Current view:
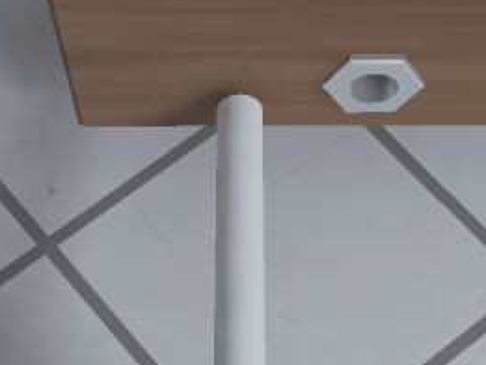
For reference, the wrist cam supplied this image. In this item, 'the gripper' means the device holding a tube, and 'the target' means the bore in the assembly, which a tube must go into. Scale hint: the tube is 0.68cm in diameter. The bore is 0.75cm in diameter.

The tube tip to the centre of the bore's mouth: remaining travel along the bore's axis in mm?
1.6 mm
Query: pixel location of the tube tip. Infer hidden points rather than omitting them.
[239, 110]
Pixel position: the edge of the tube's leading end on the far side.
[240, 125]
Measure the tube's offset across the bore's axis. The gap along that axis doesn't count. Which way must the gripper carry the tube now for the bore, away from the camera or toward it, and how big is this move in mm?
Toward the camera, 2.5 mm.
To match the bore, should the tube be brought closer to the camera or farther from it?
Closer
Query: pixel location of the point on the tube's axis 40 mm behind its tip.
[239, 332]
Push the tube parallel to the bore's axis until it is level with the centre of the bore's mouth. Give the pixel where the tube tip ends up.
[239, 101]
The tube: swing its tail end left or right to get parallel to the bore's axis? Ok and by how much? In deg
Left, 1°
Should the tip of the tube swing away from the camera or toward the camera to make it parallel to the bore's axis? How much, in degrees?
Toward, 9°
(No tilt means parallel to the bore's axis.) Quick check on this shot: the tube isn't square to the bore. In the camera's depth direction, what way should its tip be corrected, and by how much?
Toward the camera, 9°
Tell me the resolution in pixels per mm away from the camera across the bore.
3.9
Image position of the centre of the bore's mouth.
[373, 88]
